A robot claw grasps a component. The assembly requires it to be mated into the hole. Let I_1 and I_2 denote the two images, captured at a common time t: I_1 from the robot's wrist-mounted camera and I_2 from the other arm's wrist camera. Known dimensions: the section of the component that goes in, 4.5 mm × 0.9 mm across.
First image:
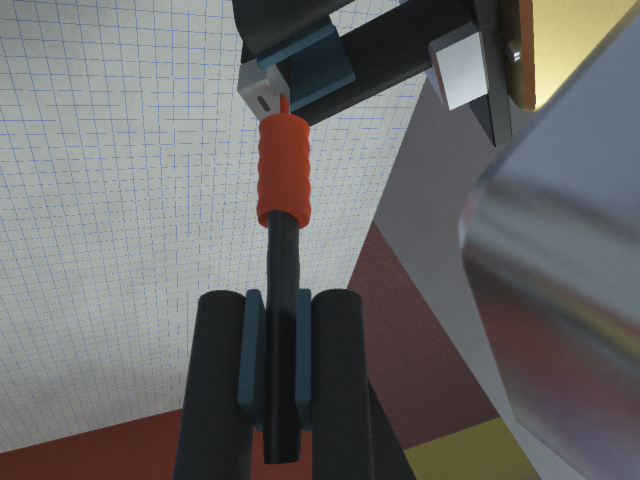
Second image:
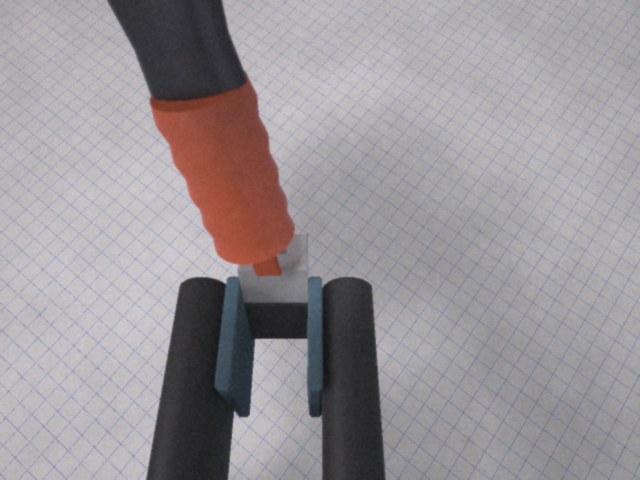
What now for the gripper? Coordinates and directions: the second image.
Tilt the component's tail end 9° to the right and 5° nearer to the camera, pivoting on its leading end. Twist it 7° anticlockwise, as seen from its tail end. Move the component 1 mm to the right and 5 mm further from the camera. Then slide it straight in.

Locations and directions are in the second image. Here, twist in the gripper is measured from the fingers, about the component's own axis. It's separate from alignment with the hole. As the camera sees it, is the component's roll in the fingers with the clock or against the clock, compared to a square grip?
against the clock

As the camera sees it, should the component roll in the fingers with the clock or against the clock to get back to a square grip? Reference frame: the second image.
with the clock
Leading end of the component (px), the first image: (284, 98)
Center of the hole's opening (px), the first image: (263, 103)
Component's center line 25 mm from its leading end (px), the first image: (284, 192)
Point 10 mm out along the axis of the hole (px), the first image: (261, 133)
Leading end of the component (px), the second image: (269, 274)
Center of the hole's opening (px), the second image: (273, 250)
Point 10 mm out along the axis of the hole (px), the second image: (269, 207)
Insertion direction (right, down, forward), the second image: [0.00, 0.66, 0.75]
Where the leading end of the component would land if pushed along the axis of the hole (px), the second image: (269, 276)
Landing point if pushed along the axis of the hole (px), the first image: (284, 97)

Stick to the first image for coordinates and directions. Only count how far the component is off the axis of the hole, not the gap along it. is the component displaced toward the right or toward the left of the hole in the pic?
toward the right

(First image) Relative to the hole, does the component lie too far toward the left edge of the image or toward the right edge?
It lies too far toward the right edge.

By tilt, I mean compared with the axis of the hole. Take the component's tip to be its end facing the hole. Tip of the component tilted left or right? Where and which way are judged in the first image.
Left

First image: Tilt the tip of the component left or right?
Right

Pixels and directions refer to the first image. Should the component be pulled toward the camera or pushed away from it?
pushed
